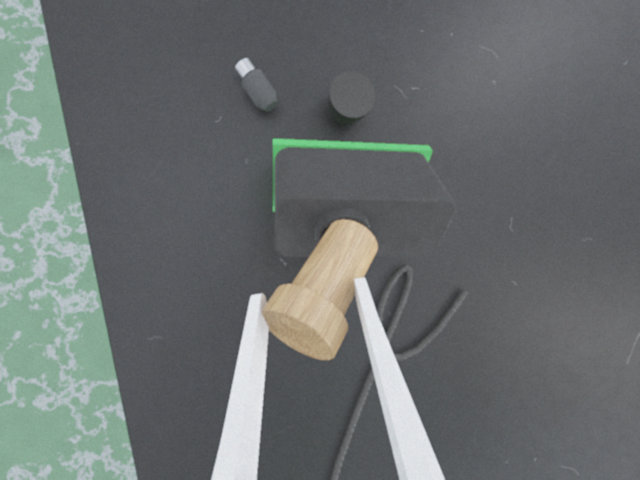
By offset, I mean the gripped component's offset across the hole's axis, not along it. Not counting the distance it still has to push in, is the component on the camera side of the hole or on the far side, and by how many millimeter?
On the camera side, 9 mm.
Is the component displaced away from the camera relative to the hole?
No
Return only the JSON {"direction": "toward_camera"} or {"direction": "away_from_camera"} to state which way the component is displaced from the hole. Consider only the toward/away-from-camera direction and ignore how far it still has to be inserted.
{"direction": "toward_camera"}
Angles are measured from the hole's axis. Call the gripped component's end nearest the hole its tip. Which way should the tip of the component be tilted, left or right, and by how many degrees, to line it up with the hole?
Left, 34 degrees
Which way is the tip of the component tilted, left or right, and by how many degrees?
Right, 34 degrees
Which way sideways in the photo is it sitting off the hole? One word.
right
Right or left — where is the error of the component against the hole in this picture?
Right
